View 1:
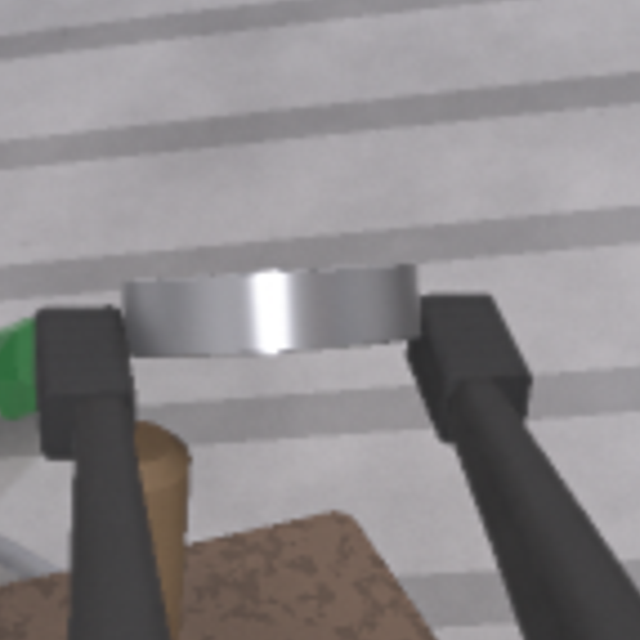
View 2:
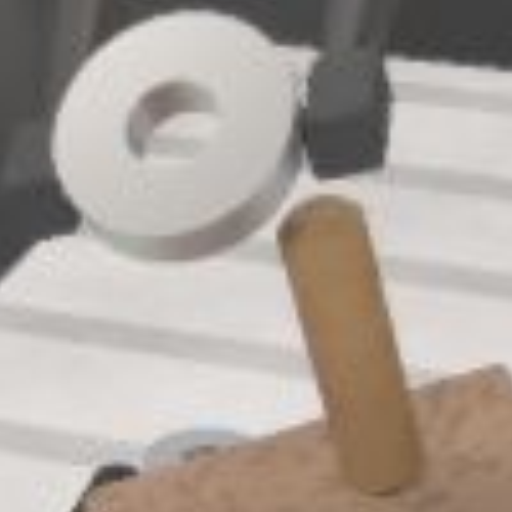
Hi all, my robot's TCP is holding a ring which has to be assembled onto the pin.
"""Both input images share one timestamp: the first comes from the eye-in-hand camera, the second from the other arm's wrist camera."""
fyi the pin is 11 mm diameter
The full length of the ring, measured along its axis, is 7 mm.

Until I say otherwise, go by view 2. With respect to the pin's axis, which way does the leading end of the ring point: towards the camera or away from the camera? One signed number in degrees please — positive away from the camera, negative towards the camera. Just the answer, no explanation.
33
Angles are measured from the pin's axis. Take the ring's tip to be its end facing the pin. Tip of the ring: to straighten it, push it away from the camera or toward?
Toward
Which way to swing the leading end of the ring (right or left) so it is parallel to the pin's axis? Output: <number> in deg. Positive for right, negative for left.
-5
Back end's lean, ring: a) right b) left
b
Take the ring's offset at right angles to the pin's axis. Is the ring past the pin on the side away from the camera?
Yes
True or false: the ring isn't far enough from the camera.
False
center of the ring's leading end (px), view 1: (273, 346)
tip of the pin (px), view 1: (137, 441)
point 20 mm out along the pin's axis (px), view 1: (143, 273)
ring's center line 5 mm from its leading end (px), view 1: (270, 295)
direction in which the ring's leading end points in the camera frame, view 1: [0.06, 1.00, -0.01]
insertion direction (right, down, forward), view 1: [0.03, 0.84, 0.54]
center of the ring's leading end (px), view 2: (187, 154)
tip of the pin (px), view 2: (316, 208)
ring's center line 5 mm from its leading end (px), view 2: (176, 133)
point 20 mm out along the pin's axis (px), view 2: (275, 54)
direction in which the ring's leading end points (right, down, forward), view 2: [0.34, 0.26, 0.90]
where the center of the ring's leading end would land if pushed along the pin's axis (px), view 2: (210, 232)
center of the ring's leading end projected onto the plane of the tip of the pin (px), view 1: (266, 432)
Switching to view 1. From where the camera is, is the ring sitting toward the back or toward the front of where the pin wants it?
back
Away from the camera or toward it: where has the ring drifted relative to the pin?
Away from it
